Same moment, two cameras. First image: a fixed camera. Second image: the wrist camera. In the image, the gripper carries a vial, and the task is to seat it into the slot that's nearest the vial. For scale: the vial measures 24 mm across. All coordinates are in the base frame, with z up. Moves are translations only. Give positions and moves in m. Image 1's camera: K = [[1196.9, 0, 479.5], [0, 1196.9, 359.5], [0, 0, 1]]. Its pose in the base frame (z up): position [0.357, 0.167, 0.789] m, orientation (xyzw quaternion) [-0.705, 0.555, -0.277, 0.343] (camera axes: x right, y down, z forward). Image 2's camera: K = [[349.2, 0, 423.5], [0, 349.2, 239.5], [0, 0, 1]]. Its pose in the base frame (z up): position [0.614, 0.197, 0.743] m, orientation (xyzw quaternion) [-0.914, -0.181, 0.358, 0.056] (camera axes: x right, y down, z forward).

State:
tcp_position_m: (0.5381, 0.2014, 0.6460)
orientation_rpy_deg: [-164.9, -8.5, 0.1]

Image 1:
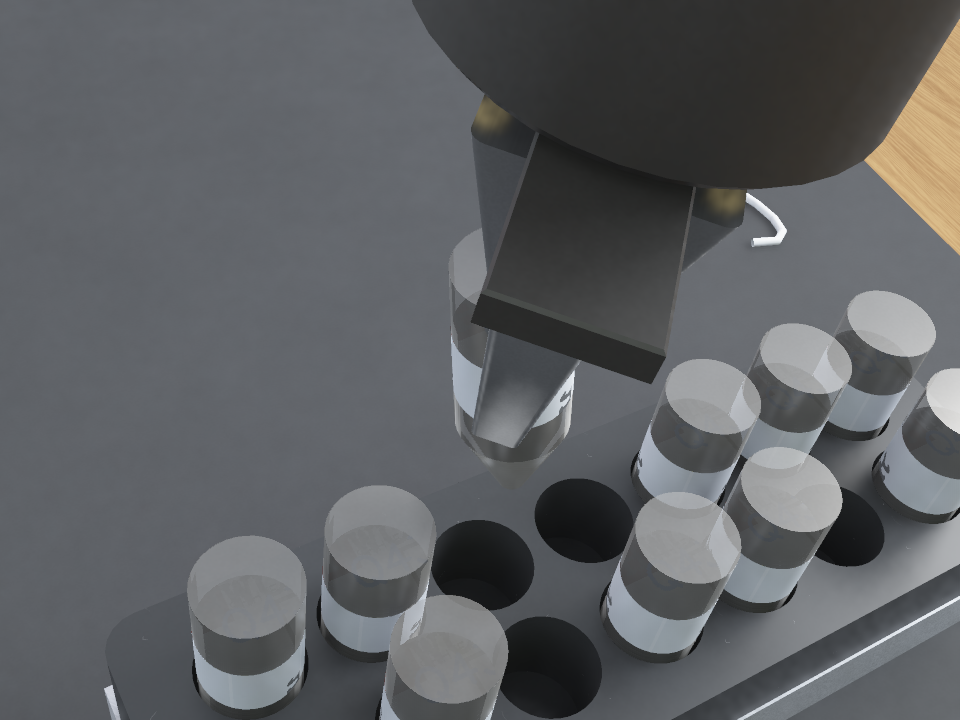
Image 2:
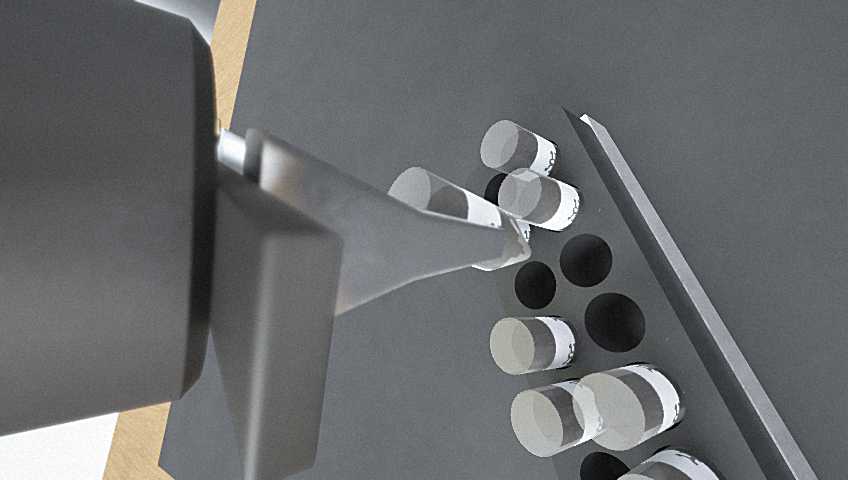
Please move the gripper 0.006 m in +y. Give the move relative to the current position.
(0.0000, 0.0060, 0.0000)
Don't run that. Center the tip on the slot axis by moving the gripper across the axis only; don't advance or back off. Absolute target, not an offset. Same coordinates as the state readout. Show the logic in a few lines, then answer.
Now at (0.5381, 0.2014, 0.6460)
Move by (0.0032, 0.0020, 0.0008)
x: 0.5381 + 0.0032 = 0.5413
y: 0.2014 + 0.0020 = 0.2034
z: 0.6460 + 0.0008 = 0.6468
Answer: (0.5413, 0.2034, 0.6468)
